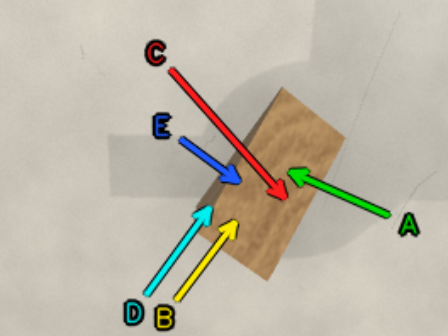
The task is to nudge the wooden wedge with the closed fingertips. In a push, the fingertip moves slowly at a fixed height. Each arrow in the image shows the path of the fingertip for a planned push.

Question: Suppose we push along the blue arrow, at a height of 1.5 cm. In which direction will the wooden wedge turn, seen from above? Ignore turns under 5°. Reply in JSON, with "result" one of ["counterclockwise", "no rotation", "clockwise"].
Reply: {"result": "no rotation"}
